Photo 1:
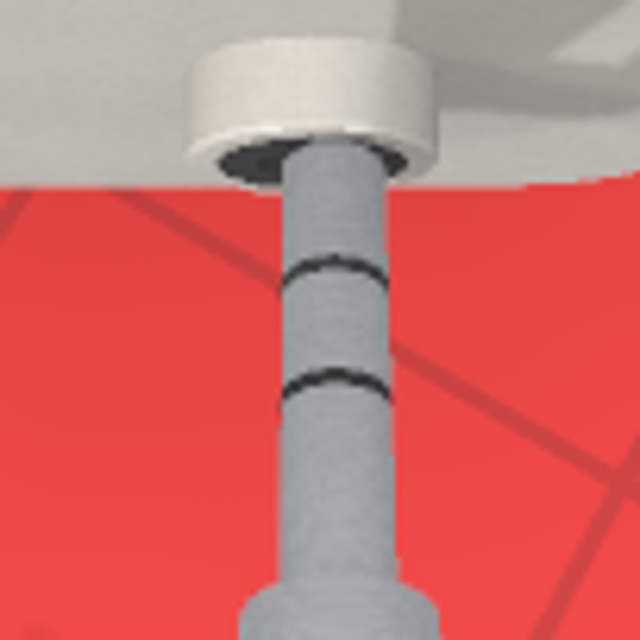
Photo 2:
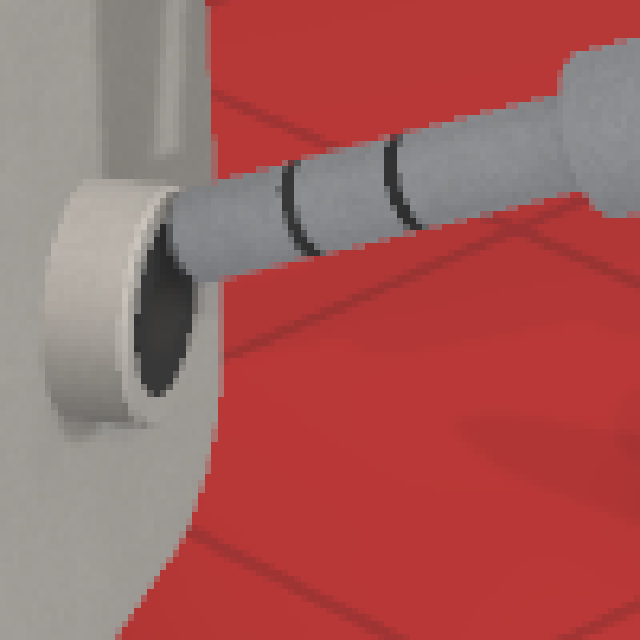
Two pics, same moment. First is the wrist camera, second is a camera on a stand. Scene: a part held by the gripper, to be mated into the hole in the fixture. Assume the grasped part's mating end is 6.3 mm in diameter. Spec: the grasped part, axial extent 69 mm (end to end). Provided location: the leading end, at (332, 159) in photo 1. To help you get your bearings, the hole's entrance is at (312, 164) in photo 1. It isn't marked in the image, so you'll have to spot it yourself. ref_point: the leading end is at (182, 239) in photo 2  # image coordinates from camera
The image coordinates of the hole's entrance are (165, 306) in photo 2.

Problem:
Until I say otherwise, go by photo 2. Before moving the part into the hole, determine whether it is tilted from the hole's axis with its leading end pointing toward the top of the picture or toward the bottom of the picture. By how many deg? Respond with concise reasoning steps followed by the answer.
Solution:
Leading end at (182, 239)
30 mm back along its center line: (597, 135)
If it were straight, that would be at (627, 286)
The difference has a component of 145.9 px toward the top of the picture
At about 15.77 px/mm, that's 145.9 / 15.77 = 9.3 mm
Its back end leans asin(9.3 / 30) = 18° that way, so its leading end points toward the bottom of the picture
Answer: Down, 18°
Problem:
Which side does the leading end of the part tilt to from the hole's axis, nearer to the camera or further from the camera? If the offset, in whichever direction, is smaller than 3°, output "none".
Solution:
Further
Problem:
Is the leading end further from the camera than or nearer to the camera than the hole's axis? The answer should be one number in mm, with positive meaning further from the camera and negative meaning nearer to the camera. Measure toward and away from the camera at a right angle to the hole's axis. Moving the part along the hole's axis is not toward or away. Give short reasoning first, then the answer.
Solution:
Photo 2: leading end at (182, 239), hole at (165, 306)
Photo 1: leading end at (332, 159), hole at (312, 164)
Let g be the gap along the axis, d the offset away from photo 2's camera, and s the offset downward in photo 2
s ≈ -4.5 mm
In photo 2 it looks 0.6 mm out along the axis: 0.95 g + 0.31 d = 0.6
In photo 1 it looks 1.3 mm across the axis (right is positive): 0.88 d - 0.47 s = 1.3
Solving: g = 0.9 mm, d = -0.9 mm
Answer: -0.9
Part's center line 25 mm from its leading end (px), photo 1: (338, 535)
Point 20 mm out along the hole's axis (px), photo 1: (314, 490)
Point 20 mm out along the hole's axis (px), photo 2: (458, 338)
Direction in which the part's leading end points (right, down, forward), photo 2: [-0.82, 0.18, 0.55]
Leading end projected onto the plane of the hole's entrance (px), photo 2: (168, 238)
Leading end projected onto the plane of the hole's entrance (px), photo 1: (332, 144)
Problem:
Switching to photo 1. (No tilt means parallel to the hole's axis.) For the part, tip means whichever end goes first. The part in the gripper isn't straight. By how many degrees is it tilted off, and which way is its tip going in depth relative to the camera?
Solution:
20°, tip away from the camera
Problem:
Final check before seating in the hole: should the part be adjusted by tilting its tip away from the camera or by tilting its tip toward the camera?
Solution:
It should be adjusted by tilting its tip 20° toward the camera.
